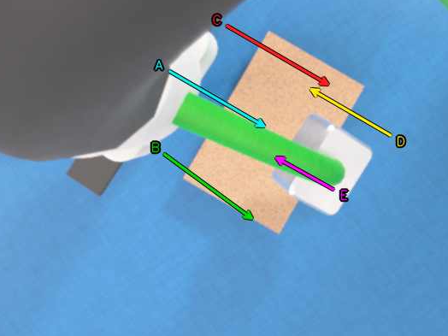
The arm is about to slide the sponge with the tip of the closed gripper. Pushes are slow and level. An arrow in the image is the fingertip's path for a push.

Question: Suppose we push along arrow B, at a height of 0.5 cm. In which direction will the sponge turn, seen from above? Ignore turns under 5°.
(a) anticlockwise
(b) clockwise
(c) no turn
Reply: a
